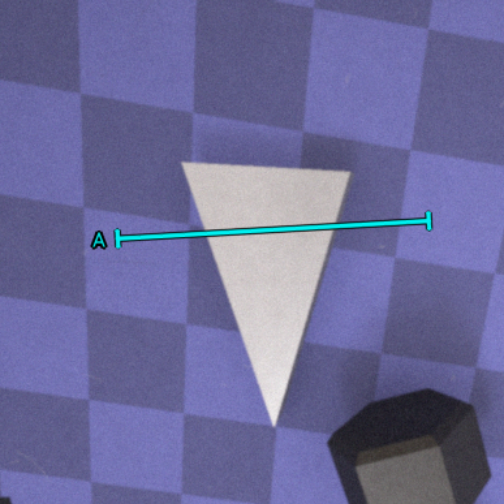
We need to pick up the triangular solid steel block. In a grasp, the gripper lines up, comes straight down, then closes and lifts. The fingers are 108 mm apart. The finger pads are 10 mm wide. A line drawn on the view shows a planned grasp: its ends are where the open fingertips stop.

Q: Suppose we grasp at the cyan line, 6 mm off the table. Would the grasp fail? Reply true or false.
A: false
